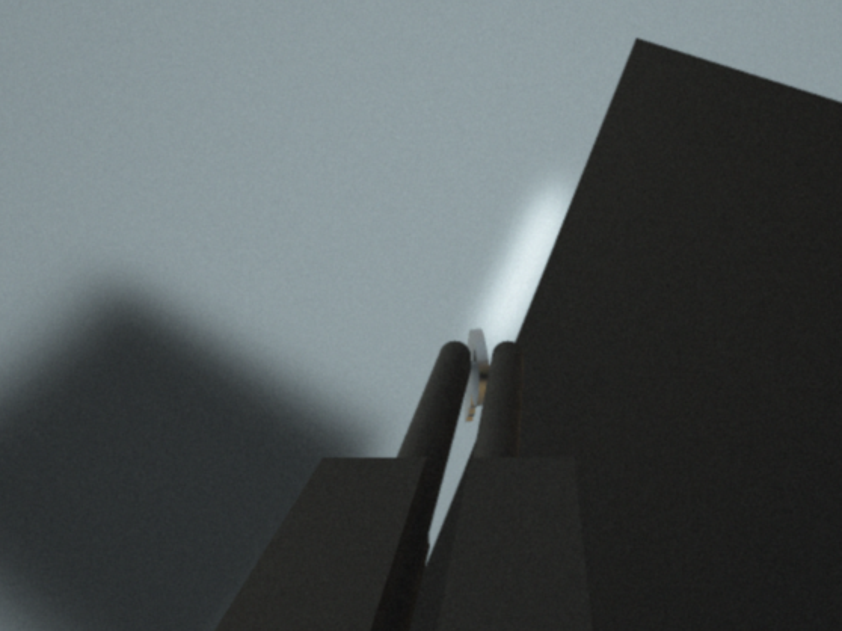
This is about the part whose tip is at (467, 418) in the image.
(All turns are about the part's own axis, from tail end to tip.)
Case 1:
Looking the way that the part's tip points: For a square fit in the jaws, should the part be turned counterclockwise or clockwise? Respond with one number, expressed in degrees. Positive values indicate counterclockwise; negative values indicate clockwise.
-12
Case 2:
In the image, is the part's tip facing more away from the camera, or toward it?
Away
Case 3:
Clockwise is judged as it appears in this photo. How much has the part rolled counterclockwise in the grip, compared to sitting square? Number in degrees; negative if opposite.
+12
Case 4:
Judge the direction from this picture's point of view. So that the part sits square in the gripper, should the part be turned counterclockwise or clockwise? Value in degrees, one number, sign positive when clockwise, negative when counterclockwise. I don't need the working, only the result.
+12
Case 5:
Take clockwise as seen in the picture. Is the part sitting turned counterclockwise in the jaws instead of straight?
Yes
